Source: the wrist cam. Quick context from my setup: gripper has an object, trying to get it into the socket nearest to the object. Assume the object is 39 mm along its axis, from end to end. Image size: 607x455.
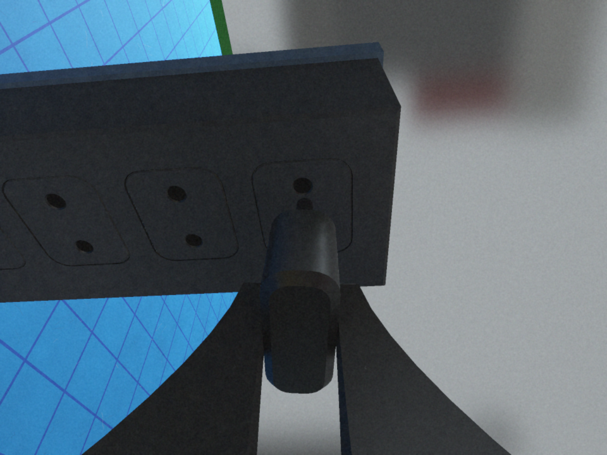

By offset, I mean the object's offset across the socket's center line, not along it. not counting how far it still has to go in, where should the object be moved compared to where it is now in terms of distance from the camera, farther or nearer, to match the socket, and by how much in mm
farther, 1 mm
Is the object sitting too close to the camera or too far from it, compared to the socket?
Too close
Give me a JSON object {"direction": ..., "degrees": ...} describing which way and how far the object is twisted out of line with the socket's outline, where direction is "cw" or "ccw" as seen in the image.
{"direction": "cw", "degrees": 5}
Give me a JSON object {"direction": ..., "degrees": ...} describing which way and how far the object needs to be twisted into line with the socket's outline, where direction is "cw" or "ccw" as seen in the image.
{"direction": "ccw", "degrees": 5}
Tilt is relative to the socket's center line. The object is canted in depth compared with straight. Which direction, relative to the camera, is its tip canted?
Away from the camera
